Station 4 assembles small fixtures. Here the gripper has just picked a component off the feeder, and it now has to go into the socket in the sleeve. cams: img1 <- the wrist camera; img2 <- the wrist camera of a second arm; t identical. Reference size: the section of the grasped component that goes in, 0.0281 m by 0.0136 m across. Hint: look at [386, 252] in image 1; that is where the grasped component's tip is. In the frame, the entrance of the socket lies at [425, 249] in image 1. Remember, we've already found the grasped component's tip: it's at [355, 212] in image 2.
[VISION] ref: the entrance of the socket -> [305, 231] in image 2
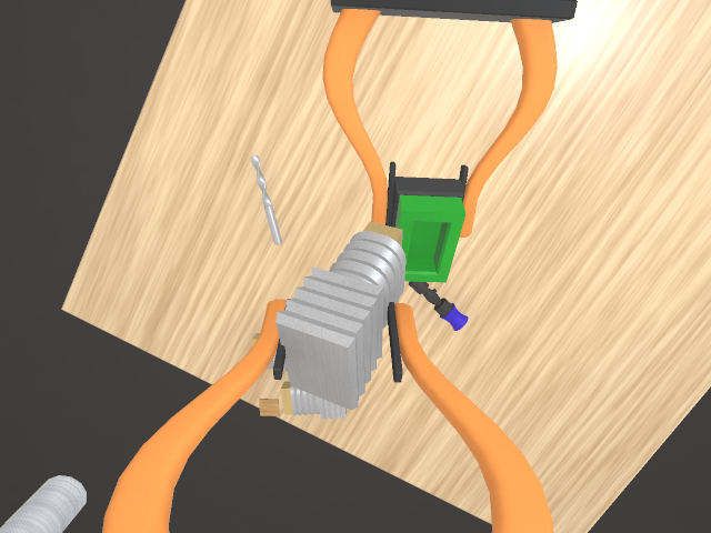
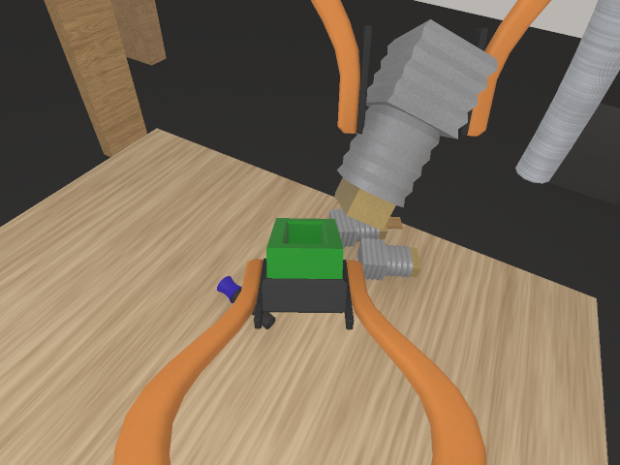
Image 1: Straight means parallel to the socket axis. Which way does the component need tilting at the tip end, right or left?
Left
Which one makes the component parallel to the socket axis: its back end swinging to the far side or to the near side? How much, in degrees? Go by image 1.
6.0° to the far side
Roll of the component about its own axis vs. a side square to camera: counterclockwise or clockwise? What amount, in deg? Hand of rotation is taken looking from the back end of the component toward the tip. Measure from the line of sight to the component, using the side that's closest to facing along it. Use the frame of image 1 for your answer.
22.1° counterclockwise
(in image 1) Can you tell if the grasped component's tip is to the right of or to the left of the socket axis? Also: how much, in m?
0.0165 m left
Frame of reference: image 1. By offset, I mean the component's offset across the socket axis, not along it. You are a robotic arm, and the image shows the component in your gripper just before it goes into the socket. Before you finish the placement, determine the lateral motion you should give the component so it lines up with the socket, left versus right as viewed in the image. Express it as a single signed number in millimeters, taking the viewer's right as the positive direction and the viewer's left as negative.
+16.5 mm
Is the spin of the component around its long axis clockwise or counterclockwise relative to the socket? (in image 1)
Counterclockwise
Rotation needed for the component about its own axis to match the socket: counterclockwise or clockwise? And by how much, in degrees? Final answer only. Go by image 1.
4.8° clockwise
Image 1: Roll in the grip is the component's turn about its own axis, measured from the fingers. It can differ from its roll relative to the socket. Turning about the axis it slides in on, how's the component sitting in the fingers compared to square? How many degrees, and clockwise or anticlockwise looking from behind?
4.7 degrees anticlockwise
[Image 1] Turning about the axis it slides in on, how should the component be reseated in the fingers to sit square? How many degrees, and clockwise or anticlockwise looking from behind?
4.7 degrees clockwise
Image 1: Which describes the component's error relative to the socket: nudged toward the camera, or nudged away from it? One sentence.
It's nudged toward the camera.
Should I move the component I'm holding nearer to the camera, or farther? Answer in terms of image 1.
I should move it farther.
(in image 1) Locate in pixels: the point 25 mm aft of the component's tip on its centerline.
[361, 293]
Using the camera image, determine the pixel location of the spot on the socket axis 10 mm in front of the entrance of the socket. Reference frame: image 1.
[428, 265]
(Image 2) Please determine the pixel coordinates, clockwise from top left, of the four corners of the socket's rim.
[288, 221], [322, 222], [325, 243], [284, 242]
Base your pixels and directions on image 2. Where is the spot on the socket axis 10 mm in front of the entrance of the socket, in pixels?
[305, 206]
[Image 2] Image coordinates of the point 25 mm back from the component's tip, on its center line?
[388, 149]
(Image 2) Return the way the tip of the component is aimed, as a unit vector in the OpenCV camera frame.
[-0.43, 0.87, 0.25]
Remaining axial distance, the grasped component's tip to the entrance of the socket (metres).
0.0096 m
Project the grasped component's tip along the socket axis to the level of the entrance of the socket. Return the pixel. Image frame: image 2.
[354, 236]
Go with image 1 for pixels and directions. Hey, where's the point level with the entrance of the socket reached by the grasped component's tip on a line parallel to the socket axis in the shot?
[385, 236]
